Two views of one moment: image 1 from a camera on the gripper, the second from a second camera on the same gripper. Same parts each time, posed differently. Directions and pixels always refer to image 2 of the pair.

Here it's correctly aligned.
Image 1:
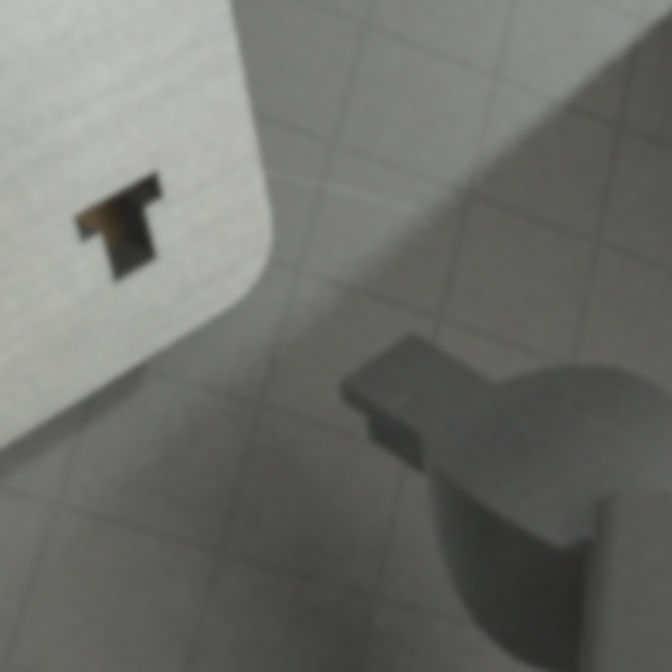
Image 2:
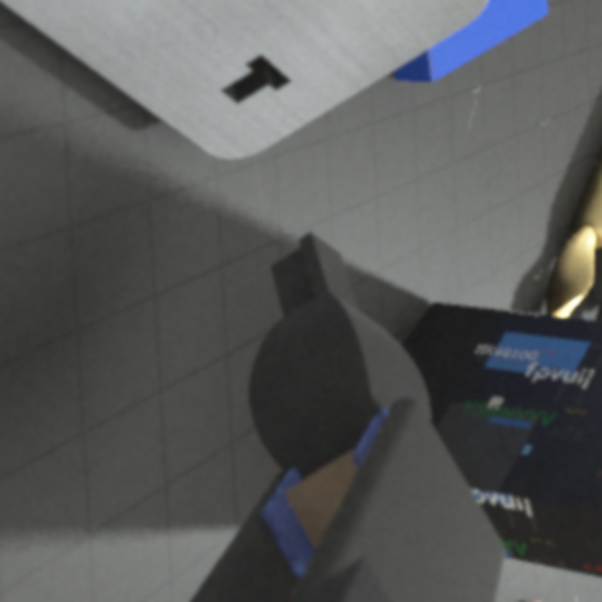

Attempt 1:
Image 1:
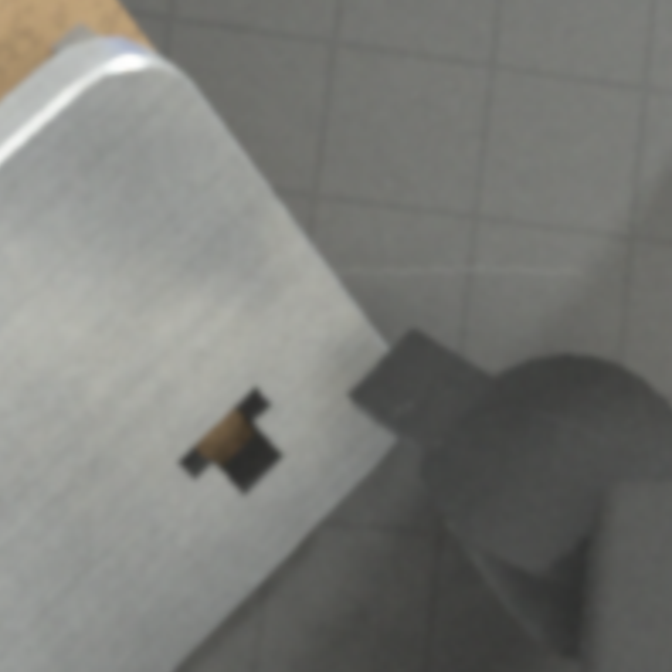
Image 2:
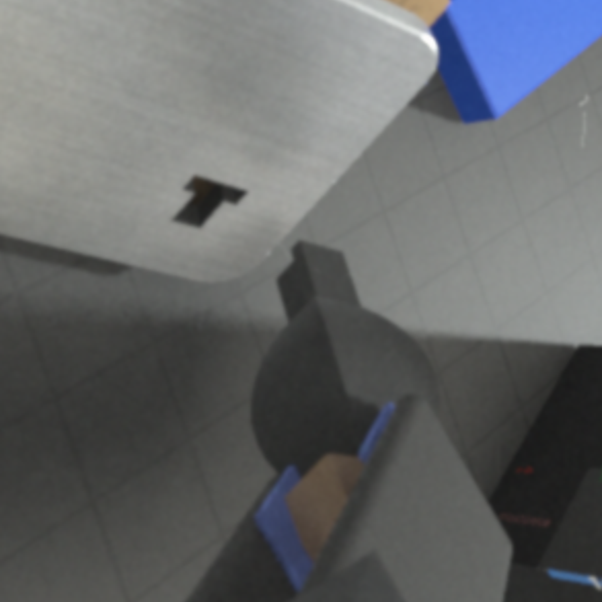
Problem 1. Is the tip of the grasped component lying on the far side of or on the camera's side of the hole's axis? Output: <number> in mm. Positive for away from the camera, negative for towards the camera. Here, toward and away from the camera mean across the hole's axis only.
4.7

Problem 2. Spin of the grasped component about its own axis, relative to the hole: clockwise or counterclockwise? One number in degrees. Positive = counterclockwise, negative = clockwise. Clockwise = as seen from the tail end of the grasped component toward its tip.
-2

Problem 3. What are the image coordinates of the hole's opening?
(203, 203)

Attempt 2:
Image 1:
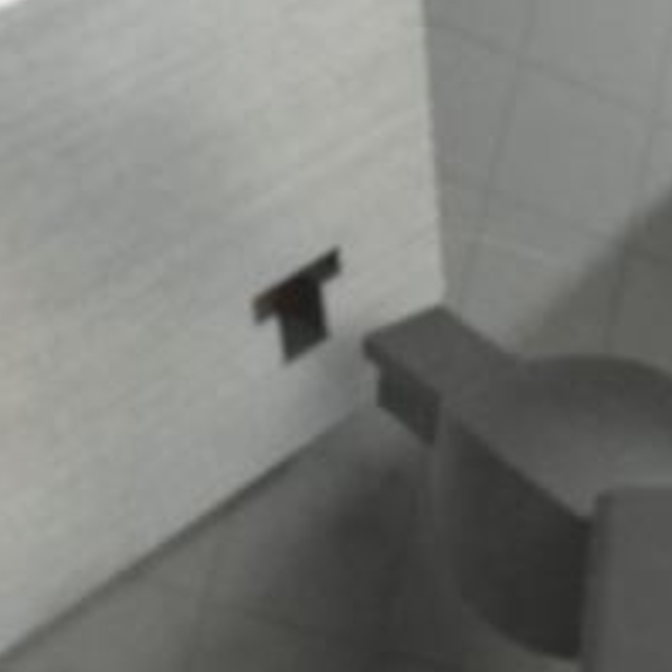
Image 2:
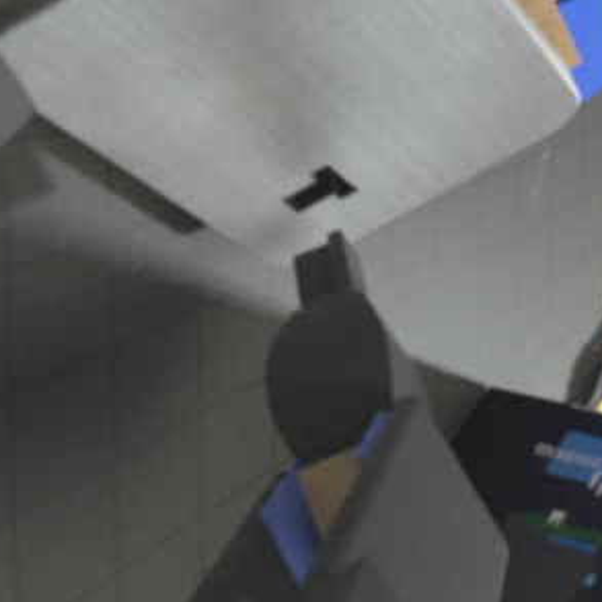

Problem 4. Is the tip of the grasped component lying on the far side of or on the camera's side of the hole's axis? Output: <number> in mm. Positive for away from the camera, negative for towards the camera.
3.9

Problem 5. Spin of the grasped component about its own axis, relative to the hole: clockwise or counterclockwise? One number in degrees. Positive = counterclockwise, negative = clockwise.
-11

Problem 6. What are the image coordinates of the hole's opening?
(316, 192)

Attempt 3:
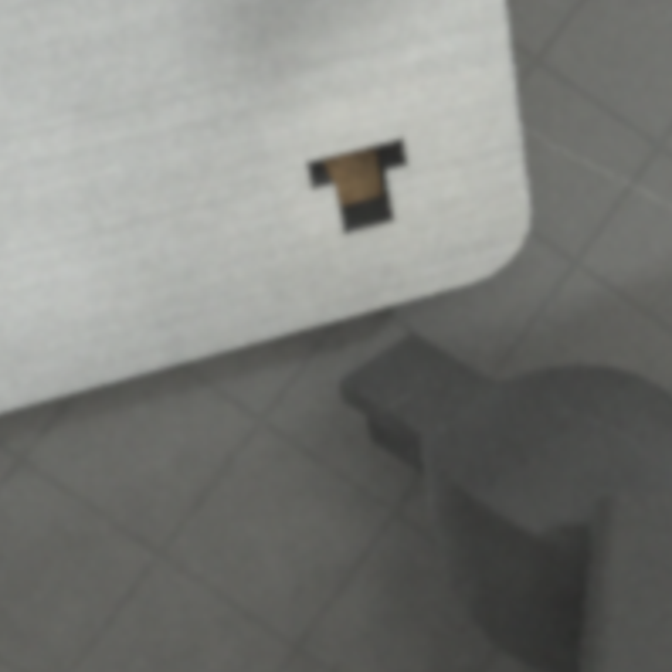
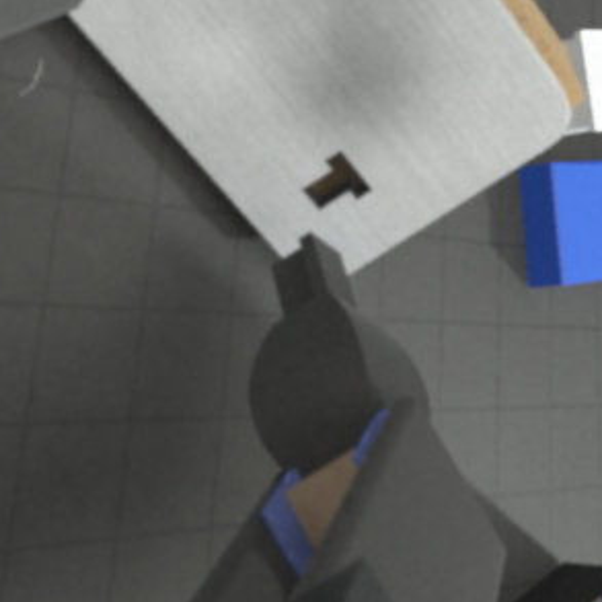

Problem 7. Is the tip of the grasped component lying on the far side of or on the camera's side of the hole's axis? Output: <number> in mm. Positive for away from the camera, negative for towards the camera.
-3.8

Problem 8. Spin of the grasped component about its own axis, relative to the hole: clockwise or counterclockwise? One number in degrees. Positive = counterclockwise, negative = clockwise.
-2

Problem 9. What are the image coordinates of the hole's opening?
(333, 185)

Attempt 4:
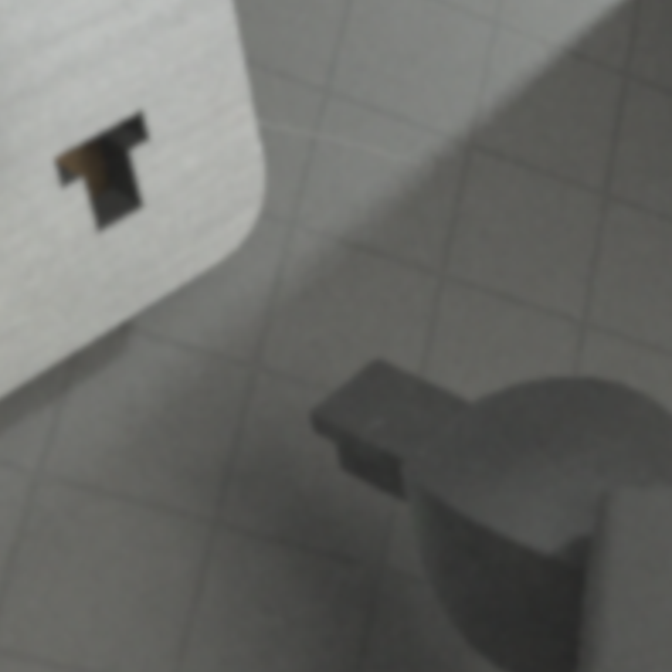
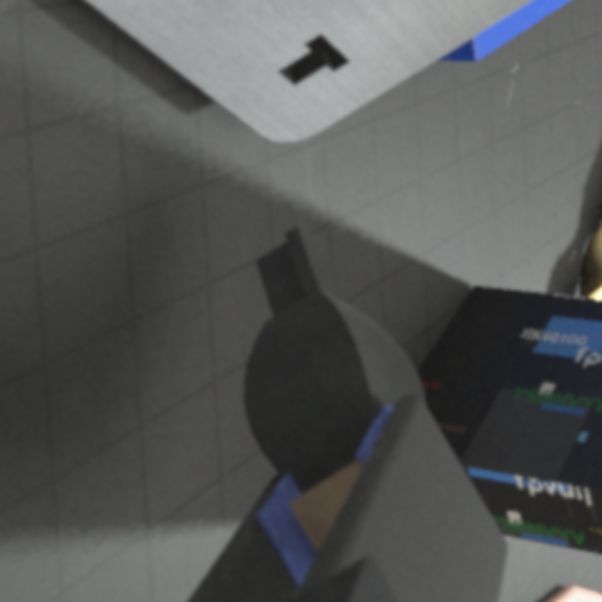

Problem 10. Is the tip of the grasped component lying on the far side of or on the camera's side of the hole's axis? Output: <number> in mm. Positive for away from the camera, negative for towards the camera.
3.5

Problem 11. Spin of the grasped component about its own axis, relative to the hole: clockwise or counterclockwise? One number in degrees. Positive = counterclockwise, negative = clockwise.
0

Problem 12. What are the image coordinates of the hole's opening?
(311, 63)
